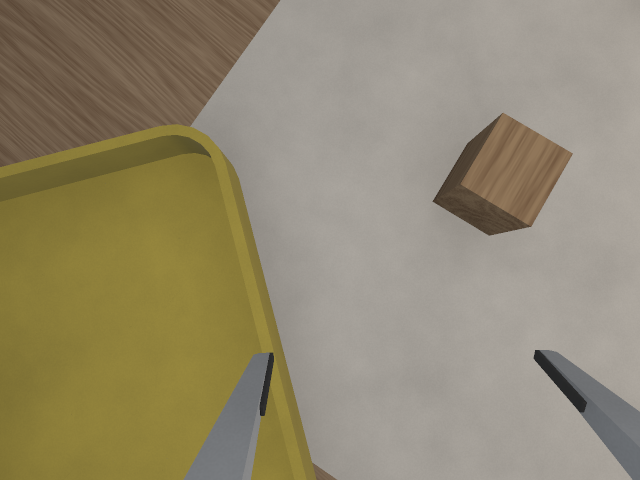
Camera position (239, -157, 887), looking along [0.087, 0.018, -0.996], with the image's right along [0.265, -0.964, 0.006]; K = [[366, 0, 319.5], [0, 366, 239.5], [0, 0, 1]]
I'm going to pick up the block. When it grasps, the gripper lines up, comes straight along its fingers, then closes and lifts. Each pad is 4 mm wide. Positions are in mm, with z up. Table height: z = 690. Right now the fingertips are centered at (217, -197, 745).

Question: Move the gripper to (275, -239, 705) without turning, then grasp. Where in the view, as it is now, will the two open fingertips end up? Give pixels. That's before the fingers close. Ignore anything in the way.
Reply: (396, 247) and (594, 245)

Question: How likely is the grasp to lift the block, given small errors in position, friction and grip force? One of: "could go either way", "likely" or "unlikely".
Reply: unlikely
